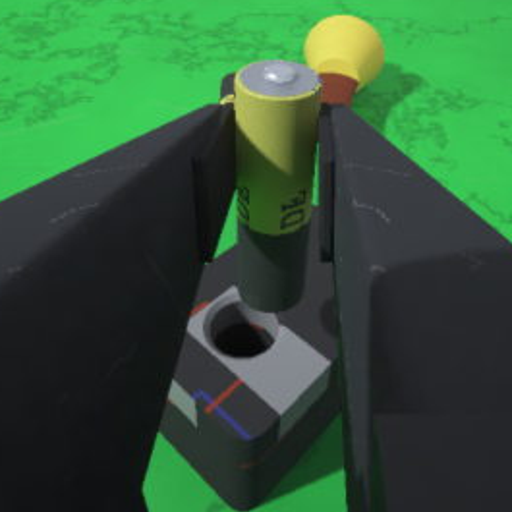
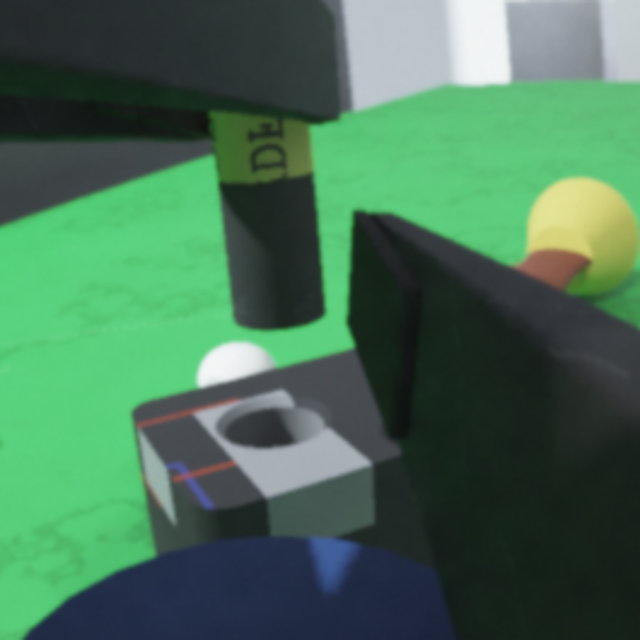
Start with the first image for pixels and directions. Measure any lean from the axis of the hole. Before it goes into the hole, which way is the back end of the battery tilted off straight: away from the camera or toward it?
The back end is tilted 2° away from the camera.

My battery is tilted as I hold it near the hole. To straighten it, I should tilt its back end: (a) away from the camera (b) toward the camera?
b

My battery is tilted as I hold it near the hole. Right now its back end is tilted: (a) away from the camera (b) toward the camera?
a

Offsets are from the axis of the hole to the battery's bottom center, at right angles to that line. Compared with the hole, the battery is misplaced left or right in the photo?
Right

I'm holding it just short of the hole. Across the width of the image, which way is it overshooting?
To the right.

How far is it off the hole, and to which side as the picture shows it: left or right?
5.8 mm to the right

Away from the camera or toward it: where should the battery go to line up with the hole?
Away from it

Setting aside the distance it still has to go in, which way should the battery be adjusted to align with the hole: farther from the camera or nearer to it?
Farther

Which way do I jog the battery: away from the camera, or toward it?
away
